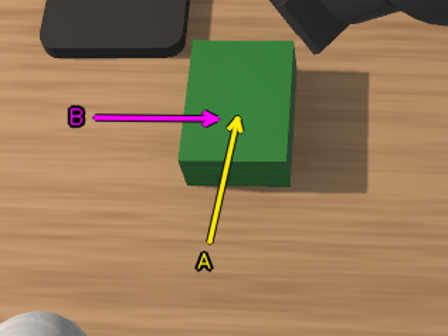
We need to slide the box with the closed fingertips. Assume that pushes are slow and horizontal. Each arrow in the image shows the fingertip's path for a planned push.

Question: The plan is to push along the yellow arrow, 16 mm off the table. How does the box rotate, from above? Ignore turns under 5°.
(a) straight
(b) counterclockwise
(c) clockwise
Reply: a
